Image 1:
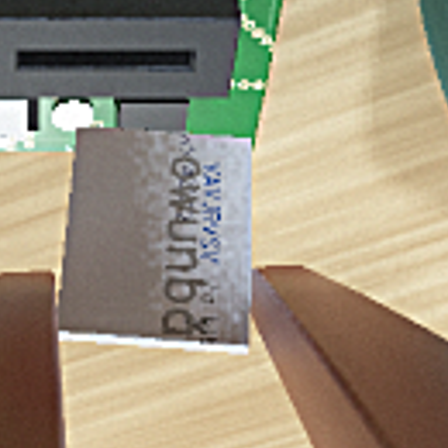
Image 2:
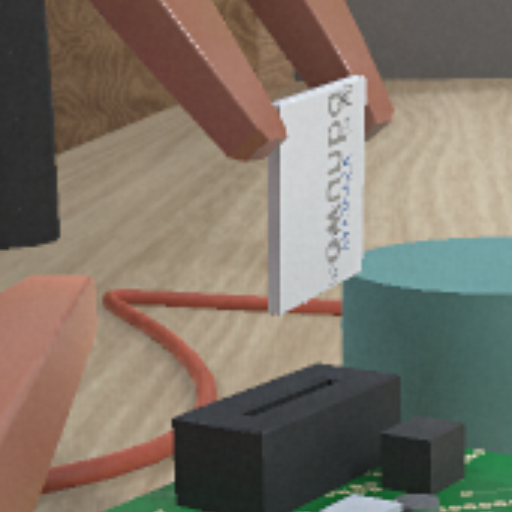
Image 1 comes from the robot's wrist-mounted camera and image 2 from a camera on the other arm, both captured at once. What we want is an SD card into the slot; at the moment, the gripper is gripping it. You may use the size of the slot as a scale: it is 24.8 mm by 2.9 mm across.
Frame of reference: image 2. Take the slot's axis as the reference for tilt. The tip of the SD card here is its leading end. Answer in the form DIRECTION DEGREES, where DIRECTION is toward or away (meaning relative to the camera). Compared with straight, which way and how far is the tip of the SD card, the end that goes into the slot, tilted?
away 9.0

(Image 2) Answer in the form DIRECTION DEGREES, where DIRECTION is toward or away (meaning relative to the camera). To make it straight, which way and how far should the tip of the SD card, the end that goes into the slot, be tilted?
toward 9.0

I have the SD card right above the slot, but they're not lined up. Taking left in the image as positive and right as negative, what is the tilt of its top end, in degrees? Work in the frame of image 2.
-1.6°

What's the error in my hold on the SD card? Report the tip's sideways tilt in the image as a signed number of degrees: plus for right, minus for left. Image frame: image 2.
-1.6°

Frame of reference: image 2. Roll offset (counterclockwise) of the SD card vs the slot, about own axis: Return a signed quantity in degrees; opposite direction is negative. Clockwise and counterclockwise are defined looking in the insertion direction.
1.3

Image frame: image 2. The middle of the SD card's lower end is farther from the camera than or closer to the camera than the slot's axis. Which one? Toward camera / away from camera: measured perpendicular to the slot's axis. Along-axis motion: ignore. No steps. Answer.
Farther

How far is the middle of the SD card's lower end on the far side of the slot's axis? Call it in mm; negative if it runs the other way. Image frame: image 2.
6.0
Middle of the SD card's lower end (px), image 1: [164, 135]
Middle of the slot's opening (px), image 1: [105, 60]
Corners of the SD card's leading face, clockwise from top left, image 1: [77, 123], [252, 137], [250, 146], [76, 133]
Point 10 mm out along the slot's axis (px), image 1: [109, 110]
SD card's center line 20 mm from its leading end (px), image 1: [157, 259]
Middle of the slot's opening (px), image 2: [291, 394]
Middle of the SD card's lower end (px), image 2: [316, 292]
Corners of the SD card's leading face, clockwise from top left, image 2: [267, 313], [350, 269], [361, 272], [279, 316]
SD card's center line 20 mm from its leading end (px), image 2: [317, 167]
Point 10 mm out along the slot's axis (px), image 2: [289, 330]
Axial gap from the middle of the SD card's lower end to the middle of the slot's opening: 14.7 mm
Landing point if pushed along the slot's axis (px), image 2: [318, 383]
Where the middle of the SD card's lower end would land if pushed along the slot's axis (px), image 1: [156, 61]
